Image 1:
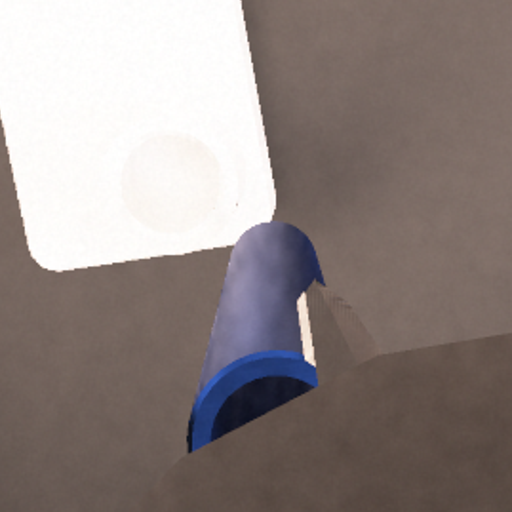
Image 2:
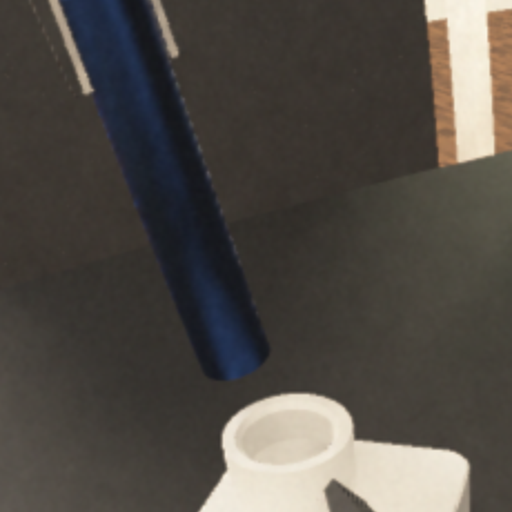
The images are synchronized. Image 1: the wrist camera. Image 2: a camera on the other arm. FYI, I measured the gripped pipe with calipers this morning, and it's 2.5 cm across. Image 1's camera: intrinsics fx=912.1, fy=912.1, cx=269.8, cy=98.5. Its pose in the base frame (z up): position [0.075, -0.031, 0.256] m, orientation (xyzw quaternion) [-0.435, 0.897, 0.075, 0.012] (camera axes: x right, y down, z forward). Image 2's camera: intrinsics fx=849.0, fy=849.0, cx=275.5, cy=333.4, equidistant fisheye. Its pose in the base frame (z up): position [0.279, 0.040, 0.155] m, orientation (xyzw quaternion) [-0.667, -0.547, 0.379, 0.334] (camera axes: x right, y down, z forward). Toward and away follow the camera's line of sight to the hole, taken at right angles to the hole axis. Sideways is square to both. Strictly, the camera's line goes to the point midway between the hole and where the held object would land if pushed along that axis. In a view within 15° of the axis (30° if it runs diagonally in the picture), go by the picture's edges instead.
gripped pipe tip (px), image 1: [273, 264]
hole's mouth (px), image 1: [168, 186]
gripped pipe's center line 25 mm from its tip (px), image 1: [274, 282]
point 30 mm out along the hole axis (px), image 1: [145, 211]
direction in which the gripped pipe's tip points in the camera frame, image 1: [0.00, 0.00, 1.00]
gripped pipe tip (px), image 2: [235, 357]
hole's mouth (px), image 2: [286, 431]
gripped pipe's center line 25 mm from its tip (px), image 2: [212, 298]
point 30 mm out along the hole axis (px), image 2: [273, 350]
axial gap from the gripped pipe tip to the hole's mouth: 9 mm
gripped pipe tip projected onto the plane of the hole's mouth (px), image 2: [239, 379]
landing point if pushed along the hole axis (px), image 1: [276, 255]
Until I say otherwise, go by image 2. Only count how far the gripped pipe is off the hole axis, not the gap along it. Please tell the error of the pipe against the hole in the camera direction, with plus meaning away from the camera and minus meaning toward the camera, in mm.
+36 mm
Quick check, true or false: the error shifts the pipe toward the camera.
False
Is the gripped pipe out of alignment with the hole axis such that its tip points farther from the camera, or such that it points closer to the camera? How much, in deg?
3° farther
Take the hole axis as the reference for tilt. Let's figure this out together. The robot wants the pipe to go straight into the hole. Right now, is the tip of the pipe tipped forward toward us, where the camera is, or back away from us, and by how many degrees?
Back away from us, 3 degrees.
